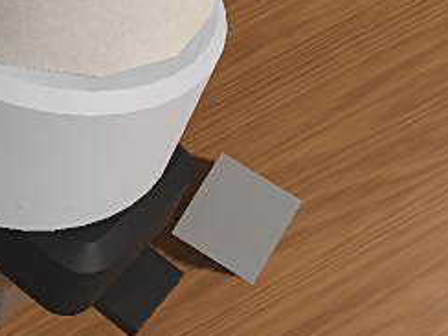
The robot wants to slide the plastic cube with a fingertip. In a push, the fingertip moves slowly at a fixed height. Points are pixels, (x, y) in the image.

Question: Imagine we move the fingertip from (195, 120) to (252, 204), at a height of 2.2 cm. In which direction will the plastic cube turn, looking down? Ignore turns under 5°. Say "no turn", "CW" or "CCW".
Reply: CW
